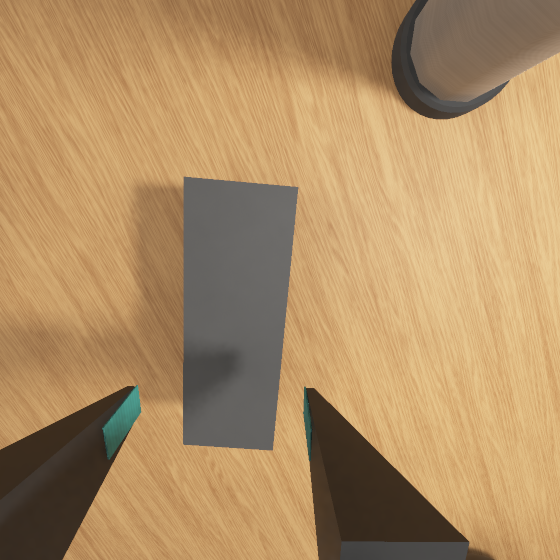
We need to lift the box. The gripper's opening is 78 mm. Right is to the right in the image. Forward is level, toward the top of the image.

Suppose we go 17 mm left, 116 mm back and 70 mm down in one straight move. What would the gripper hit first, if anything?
Nothing
